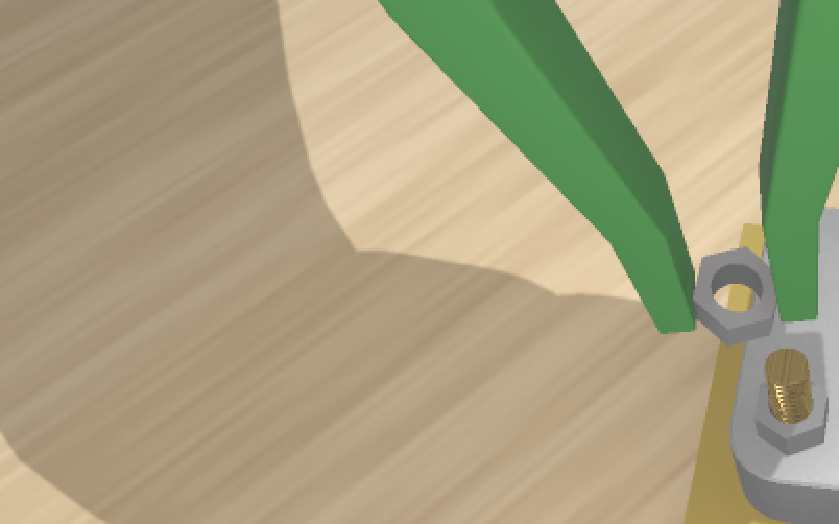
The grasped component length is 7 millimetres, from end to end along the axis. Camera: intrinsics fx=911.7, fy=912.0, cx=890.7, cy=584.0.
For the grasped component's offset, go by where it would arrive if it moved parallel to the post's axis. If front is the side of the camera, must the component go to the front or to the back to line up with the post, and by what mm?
To the front, 7 mm.
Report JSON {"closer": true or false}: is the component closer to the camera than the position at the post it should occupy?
{"closer": false}
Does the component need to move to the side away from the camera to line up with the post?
No
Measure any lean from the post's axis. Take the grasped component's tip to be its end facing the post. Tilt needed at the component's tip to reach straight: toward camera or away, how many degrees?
Toward, 13°
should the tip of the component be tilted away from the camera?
no
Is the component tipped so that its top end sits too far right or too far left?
right
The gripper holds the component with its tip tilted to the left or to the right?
The tip is tilted to the left.
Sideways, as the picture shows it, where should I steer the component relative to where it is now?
Further right
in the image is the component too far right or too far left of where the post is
too far left
